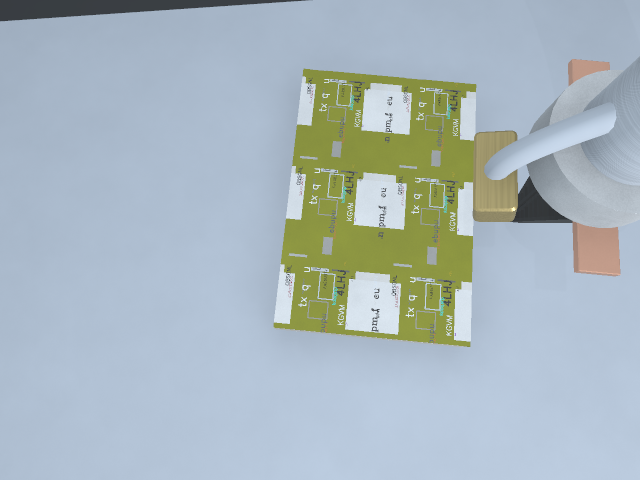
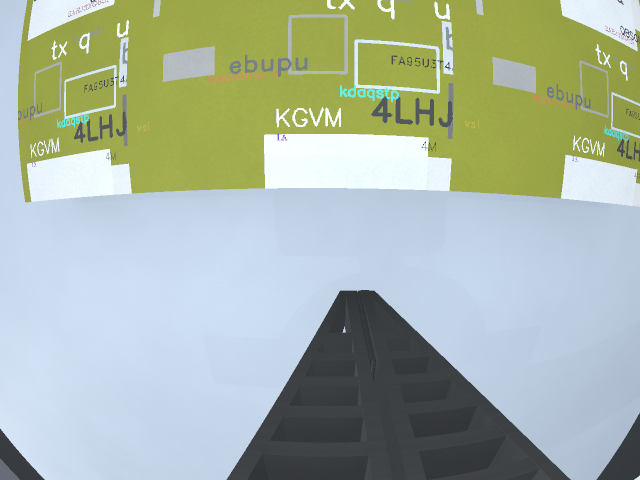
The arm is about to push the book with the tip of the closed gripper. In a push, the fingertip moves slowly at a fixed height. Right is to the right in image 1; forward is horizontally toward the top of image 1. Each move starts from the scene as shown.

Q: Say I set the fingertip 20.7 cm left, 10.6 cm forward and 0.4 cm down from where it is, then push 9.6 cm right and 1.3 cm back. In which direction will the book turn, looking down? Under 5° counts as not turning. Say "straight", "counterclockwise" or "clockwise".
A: clockwise

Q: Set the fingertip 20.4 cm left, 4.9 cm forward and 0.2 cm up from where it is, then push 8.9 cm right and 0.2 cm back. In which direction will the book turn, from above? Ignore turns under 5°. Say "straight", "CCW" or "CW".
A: CW

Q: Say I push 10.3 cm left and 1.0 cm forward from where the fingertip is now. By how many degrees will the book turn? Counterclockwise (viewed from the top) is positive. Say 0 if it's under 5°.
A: 0

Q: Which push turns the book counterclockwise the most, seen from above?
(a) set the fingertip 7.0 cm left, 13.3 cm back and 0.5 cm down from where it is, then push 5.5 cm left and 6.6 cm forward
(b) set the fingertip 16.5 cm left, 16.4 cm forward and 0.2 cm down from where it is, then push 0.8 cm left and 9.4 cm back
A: (b)

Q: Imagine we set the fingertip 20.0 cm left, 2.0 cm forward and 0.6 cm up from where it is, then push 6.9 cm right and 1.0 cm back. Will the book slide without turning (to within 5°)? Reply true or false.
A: true

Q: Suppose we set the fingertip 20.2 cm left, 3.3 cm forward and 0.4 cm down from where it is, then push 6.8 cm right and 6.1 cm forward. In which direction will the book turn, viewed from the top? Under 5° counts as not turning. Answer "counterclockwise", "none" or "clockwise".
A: clockwise

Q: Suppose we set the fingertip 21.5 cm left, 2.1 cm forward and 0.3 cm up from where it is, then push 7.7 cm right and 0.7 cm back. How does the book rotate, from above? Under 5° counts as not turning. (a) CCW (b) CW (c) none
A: c

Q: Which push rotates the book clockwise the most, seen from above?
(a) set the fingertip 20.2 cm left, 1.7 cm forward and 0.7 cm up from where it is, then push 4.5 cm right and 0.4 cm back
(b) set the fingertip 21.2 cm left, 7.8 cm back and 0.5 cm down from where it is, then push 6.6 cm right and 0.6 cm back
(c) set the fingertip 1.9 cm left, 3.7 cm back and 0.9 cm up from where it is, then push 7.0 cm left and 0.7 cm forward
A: (c)

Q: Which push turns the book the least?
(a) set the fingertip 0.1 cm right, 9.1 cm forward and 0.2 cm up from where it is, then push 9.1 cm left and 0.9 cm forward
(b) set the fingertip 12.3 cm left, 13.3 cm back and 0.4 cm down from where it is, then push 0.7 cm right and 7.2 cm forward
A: (b)

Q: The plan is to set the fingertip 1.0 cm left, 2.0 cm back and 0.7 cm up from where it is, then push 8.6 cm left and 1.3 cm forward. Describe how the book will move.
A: It slides, and turns clockwise by about 5° (seen from above).

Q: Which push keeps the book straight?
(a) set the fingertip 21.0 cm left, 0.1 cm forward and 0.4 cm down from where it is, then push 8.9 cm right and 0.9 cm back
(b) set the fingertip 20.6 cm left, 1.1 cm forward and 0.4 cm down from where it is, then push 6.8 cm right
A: (b)
